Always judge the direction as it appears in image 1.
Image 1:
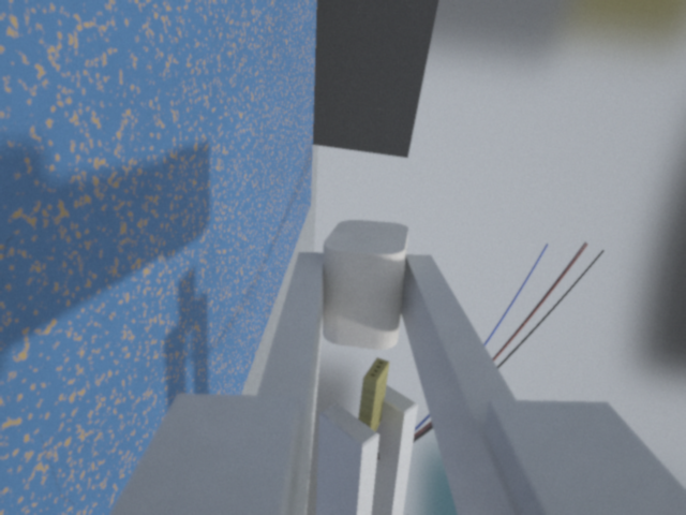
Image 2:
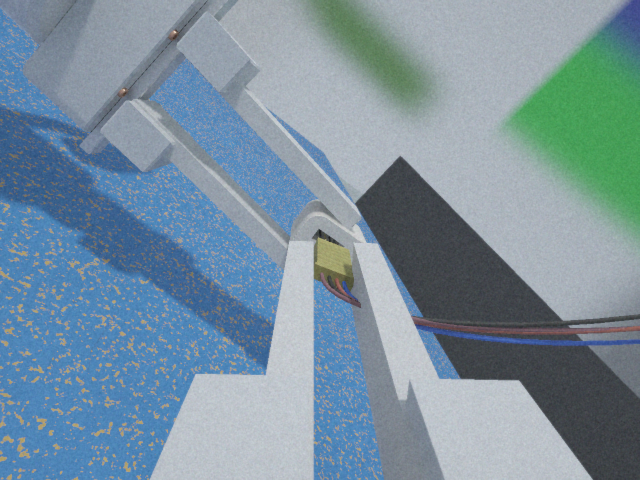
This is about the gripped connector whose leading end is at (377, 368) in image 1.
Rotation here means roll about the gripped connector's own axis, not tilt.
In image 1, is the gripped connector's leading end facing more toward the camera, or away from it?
Toward
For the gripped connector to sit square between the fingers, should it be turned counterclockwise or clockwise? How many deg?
Clockwise, 21°
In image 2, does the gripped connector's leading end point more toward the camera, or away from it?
Away
